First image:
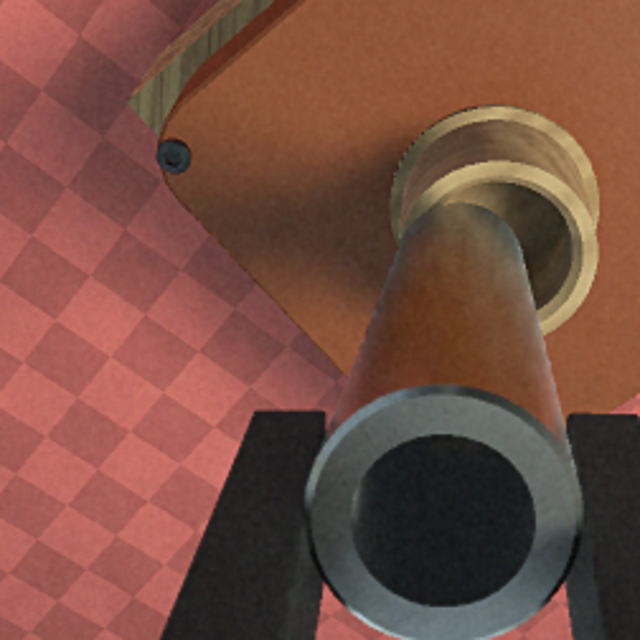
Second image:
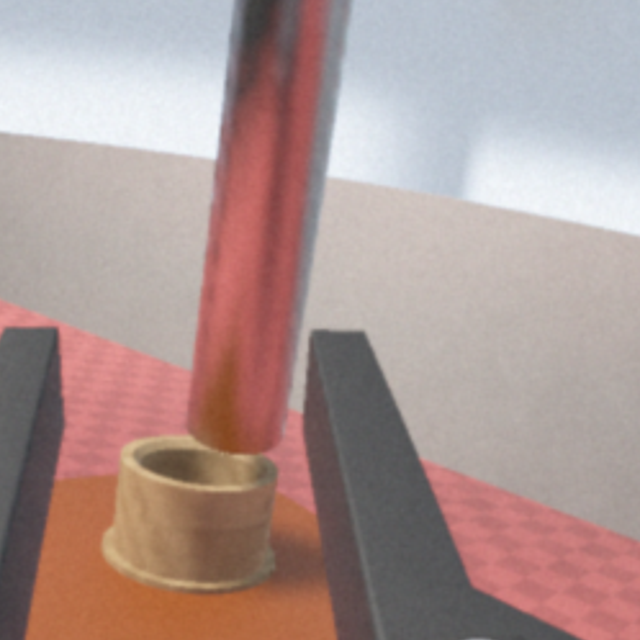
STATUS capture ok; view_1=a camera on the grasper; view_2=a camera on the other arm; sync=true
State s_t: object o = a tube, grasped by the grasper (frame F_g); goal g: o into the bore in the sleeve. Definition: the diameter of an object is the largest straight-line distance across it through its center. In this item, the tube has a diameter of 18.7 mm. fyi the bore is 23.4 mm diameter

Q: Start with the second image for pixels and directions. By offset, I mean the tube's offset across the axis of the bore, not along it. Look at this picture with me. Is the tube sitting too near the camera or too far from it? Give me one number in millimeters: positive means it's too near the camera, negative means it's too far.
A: +2.8 mm

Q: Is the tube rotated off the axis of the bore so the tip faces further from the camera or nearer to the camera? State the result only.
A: further

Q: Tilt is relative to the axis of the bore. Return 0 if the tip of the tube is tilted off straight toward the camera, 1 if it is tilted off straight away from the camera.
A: 1

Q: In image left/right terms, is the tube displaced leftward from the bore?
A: No

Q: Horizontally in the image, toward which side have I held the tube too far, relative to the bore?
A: The right.
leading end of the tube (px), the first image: (459, 267)
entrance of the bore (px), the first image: (497, 258)
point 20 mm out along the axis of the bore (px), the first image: (502, 318)
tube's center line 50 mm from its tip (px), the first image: (454, 341)
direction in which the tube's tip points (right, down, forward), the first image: [0.01, -0.33, 0.94]
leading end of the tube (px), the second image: (235, 426)
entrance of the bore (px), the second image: (200, 461)
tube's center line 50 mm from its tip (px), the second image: (270, 173)
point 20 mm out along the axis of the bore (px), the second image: (212, 361)
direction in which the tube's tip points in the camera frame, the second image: [-0.10, 0.85, 0.51]
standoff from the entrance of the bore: 8.6 mm
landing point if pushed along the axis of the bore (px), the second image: (229, 469)
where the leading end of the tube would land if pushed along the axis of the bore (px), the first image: (459, 243)
